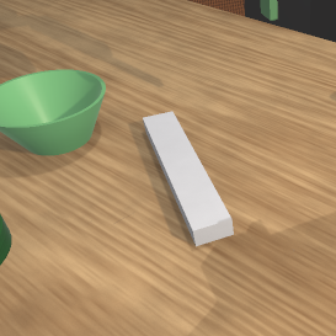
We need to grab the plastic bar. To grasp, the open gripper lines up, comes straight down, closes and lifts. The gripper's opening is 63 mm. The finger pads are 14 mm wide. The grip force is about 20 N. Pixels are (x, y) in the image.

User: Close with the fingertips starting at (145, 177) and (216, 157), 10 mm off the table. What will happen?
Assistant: It's held firmly, and lifts cleanly.
